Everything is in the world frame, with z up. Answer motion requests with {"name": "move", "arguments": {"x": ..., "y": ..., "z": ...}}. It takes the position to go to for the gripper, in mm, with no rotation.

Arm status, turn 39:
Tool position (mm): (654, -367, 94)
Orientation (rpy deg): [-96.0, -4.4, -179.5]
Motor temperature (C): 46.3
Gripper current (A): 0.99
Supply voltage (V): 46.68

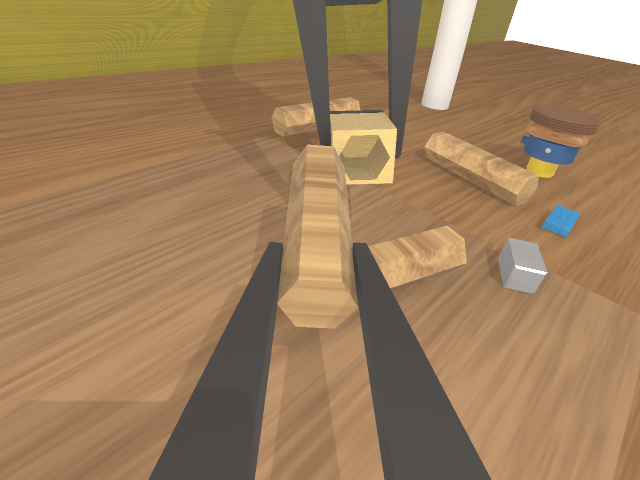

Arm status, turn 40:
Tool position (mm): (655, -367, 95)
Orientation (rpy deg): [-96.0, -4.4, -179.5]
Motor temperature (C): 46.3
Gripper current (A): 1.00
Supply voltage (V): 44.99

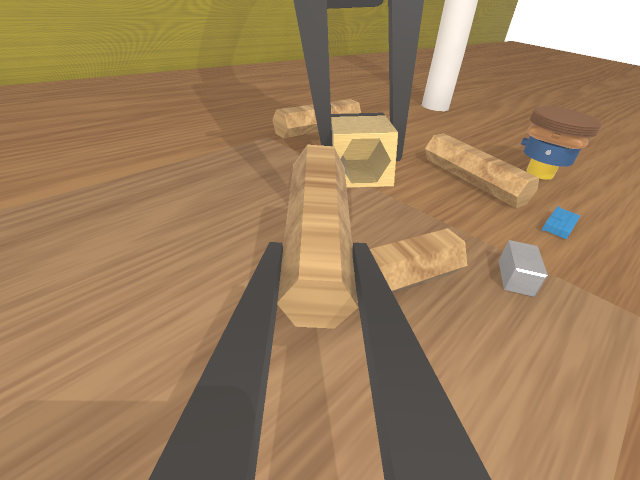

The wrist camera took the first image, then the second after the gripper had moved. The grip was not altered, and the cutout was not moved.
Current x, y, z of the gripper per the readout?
(655, -367, 95)
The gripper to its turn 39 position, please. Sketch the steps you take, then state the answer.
Now at (655, -367, 95)
Move by (-1, 0, -1)
x: 655 - 1 = 654
y: -367 + 0 = -367
z: 95 - 1 = 94
Final answer: {"name": "move", "arguments": {"x": 654, "y": -367, "z": 94}}
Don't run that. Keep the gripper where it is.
{"name": "move", "arguments": {"x": 655, "y": -367, "z": 95}}
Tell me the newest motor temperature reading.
46.3 C
